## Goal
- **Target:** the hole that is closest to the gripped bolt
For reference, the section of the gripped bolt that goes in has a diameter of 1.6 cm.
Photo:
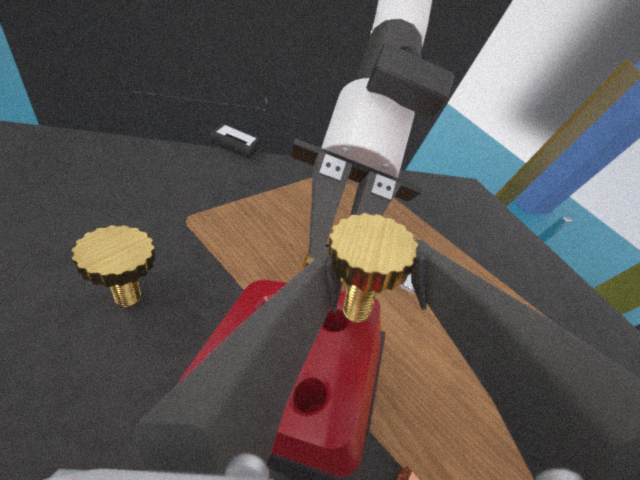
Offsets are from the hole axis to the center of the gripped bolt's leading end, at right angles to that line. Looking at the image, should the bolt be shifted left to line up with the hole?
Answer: Yes
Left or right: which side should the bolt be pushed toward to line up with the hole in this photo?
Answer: left
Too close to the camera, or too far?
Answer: Too close.
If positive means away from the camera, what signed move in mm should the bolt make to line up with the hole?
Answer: +1.9 mm
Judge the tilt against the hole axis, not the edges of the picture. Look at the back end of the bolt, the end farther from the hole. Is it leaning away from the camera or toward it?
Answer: Toward it
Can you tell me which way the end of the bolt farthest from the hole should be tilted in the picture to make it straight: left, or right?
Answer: Left
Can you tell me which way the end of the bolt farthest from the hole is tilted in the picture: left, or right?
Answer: Right
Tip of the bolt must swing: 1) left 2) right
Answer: 2
